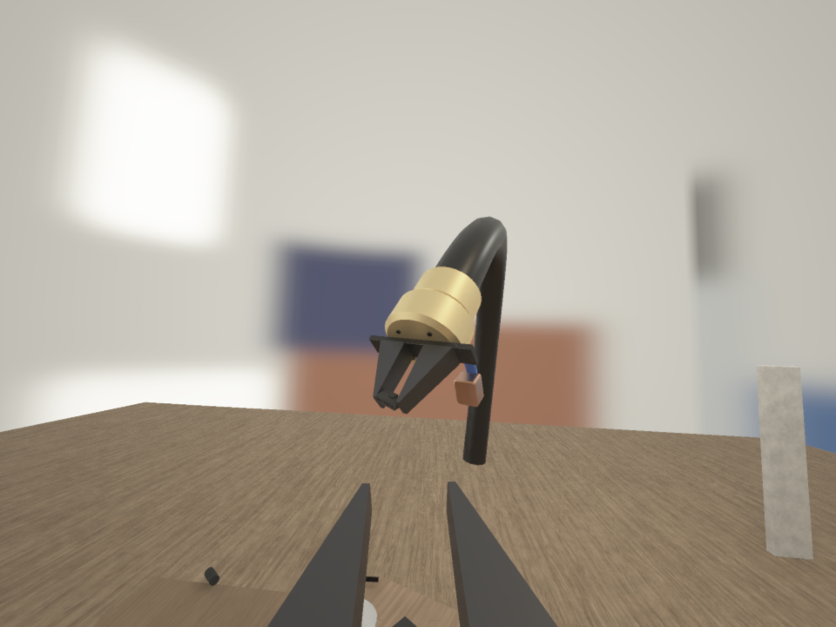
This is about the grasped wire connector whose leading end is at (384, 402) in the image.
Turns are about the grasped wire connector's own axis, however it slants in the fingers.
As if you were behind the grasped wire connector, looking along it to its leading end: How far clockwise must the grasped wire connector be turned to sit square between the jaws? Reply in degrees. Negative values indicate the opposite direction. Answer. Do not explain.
16
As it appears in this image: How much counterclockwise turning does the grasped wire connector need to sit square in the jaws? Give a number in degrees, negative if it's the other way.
16
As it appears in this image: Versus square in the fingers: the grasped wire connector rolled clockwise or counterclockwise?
Clockwise
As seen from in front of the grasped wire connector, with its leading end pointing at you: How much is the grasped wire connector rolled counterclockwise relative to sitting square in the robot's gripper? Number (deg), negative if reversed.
-16
